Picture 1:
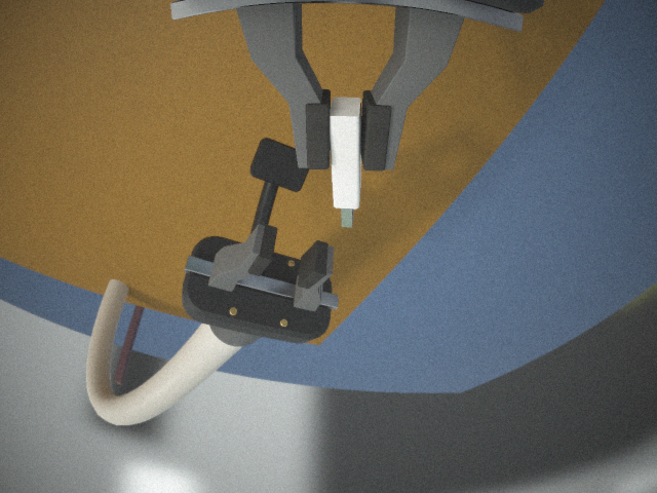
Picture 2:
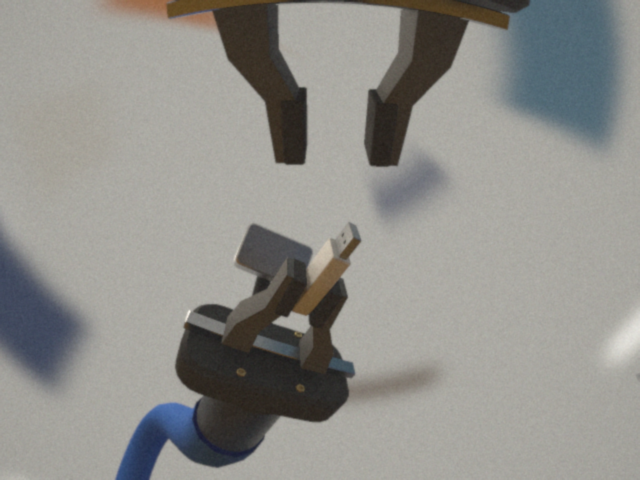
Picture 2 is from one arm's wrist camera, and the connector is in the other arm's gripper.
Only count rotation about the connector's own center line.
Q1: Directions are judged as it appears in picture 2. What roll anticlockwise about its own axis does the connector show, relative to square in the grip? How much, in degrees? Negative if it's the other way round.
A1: 6
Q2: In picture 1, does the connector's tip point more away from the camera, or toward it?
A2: Away
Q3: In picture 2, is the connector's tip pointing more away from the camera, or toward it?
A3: Toward
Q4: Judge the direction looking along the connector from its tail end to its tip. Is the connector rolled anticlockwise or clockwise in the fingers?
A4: Clockwise
